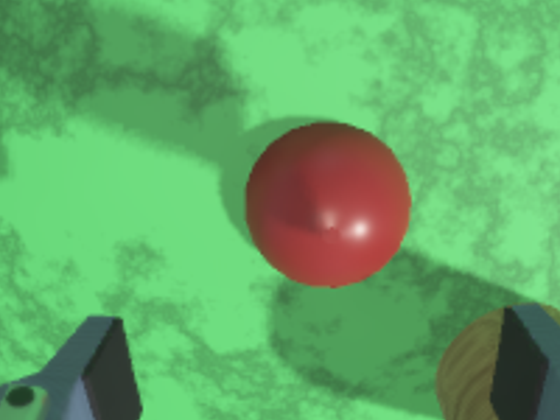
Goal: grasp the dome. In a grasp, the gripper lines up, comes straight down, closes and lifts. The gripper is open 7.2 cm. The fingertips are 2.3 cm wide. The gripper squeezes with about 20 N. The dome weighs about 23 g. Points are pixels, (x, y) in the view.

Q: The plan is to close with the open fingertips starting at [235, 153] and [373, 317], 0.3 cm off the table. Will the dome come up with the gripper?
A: Yes.
